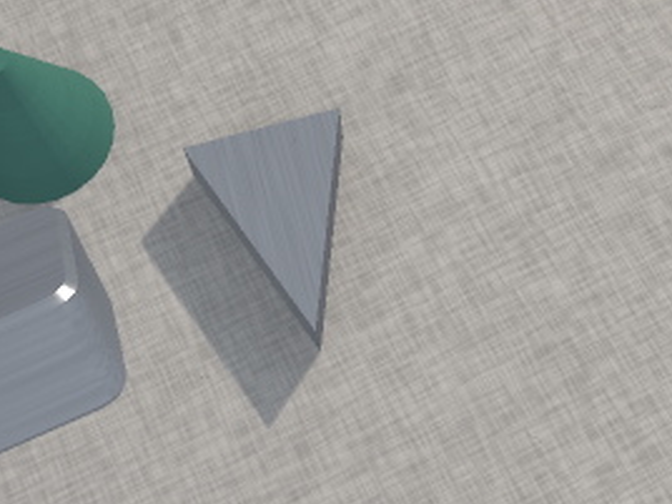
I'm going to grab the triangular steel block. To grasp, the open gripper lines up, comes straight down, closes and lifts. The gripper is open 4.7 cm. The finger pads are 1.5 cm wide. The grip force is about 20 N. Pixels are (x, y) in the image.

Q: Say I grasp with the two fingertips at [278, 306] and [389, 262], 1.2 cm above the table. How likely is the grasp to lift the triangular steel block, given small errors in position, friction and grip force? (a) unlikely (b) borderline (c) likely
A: b
